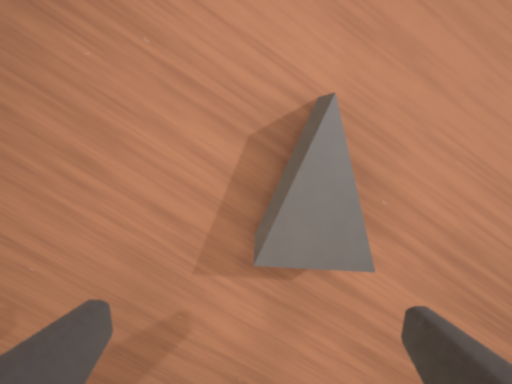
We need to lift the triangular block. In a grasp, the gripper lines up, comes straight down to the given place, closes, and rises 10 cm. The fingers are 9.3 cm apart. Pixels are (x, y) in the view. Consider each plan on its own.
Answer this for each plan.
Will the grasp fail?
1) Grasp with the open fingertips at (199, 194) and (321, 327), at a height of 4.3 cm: Yes.
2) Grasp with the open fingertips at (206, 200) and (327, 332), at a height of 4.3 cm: Yes.
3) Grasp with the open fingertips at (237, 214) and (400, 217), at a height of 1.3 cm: No.
